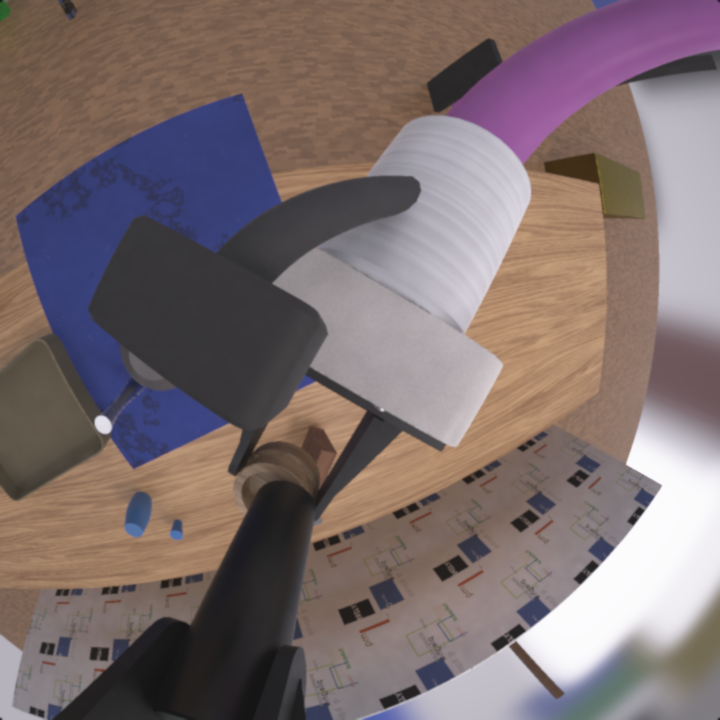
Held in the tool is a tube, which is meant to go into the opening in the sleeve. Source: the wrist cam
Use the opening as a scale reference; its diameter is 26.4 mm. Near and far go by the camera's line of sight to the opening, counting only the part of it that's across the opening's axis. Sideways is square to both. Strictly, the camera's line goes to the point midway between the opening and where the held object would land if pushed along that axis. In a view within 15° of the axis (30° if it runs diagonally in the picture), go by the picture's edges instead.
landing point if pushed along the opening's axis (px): (286, 502)
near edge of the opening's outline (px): (281, 476)
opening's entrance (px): (269, 499)
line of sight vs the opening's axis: 36 degrees

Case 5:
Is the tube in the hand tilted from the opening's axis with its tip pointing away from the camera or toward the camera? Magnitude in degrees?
2 degrees toward

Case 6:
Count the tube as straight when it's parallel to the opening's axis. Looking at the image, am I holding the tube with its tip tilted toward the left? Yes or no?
Yes

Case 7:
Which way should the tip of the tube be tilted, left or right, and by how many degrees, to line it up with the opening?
Right, 3 degrees
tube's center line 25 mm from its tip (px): (271, 545)
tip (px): (285, 506)
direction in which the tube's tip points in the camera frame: [-0.01, -0.15, 0.99]
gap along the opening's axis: 3 mm

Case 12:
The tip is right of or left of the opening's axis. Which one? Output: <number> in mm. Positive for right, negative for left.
+7

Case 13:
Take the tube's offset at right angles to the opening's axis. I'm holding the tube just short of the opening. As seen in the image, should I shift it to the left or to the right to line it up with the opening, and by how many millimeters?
To the left, 7 mm
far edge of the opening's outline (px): (260, 519)
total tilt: 3 degrees
